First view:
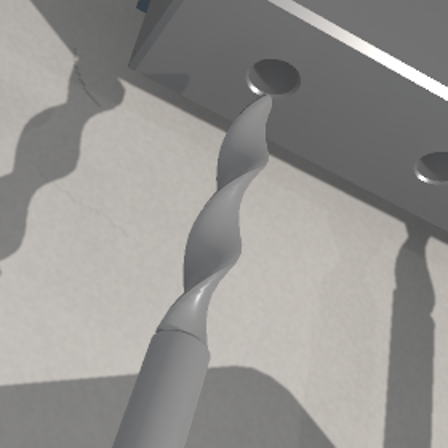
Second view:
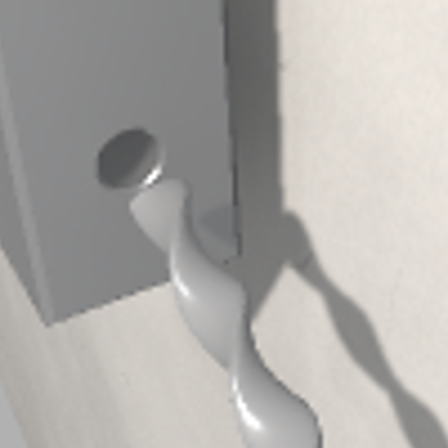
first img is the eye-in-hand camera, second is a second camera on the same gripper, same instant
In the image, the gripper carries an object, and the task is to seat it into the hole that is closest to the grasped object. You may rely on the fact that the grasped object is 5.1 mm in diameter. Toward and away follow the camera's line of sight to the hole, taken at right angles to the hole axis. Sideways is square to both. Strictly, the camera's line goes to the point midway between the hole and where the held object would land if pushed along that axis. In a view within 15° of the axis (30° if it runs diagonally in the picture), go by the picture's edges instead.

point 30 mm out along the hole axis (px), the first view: x=226, y=315
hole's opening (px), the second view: x=130, y=161
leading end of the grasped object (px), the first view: x=258, y=110
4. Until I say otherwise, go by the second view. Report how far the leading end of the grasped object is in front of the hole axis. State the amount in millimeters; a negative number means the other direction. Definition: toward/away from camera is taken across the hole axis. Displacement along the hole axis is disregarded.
-1
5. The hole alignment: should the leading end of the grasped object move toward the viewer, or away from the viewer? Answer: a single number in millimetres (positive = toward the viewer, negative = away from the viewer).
1
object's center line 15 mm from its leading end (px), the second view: x=223, y=319
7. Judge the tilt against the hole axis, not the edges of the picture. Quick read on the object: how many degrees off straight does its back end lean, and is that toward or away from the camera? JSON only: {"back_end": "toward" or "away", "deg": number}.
{"back_end": "away", "deg": 4.0}
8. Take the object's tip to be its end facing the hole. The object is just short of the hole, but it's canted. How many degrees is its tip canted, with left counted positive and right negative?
-7.7°
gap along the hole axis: 5 mm
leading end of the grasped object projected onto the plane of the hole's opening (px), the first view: x=265, y=78
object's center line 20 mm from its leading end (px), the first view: x=214, y=246
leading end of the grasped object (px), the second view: x=158, y=194
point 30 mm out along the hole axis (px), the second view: x=301, y=373
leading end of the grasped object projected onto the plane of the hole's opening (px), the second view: x=136, y=167
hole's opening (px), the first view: x=273, y=79
